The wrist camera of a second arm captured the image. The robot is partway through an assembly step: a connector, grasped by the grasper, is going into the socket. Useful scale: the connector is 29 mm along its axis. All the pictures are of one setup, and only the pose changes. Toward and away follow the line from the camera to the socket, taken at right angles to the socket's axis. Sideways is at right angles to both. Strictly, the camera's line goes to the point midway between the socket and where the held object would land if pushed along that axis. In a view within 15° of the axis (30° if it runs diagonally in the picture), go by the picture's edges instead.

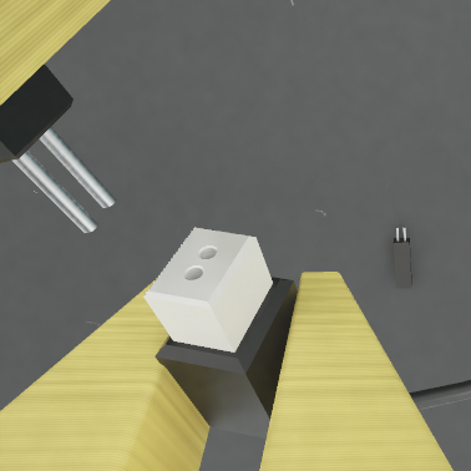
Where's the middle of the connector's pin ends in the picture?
(100, 215)

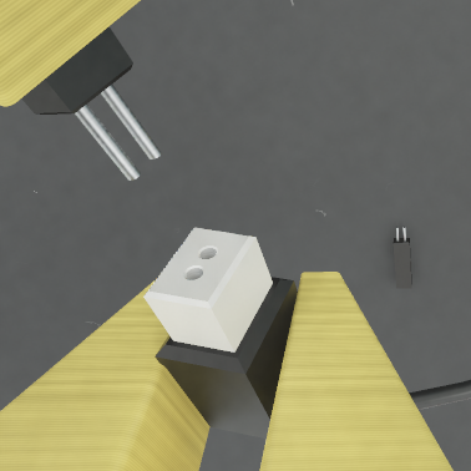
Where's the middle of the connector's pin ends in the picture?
(145, 165)

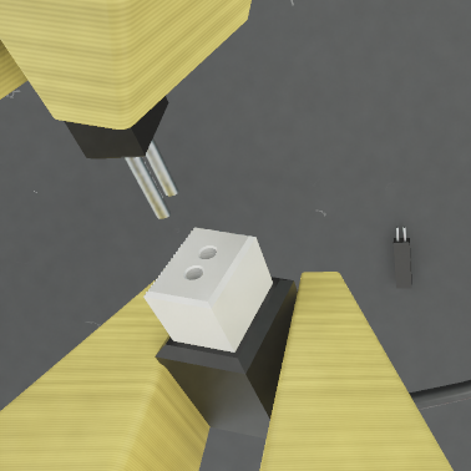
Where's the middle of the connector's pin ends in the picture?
(167, 202)

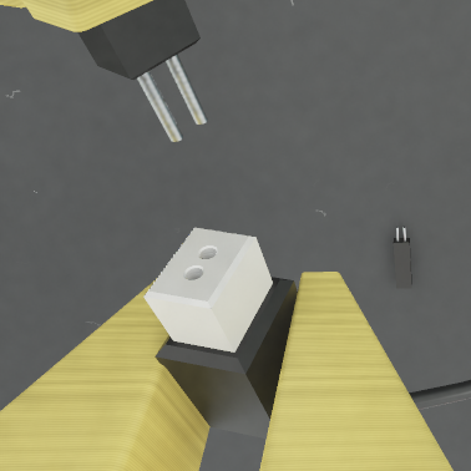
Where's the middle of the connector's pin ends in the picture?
(189, 129)

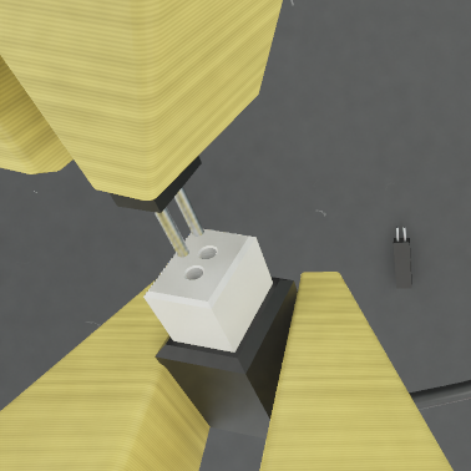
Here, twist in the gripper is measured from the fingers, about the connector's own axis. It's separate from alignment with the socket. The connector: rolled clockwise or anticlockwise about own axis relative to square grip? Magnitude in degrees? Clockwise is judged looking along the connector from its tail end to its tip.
5.0 deg anticlockwise
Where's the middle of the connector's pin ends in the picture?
(191, 242)

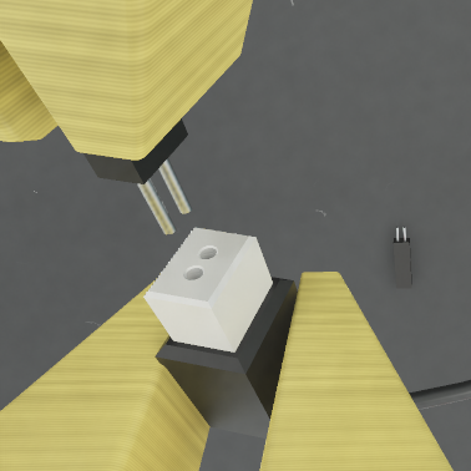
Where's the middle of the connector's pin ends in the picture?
(178, 219)

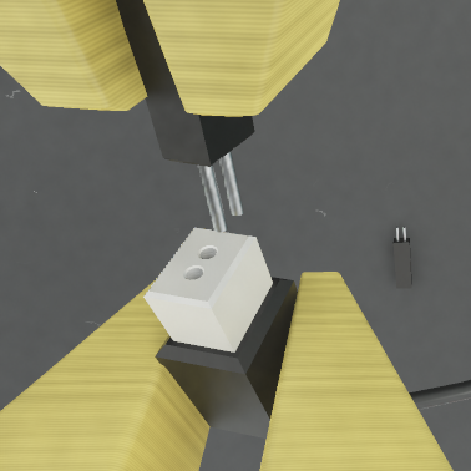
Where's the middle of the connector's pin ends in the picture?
(229, 220)

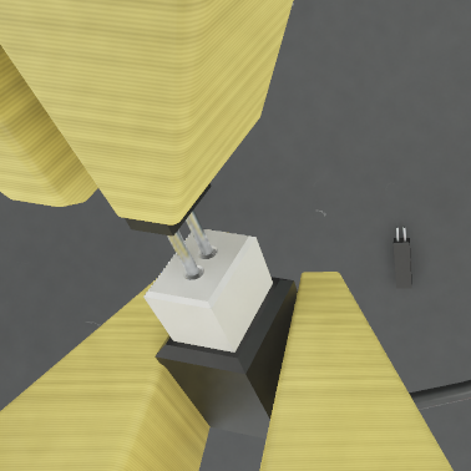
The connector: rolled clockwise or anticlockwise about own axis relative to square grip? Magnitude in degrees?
0.0 deg
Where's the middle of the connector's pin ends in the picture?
(200, 261)
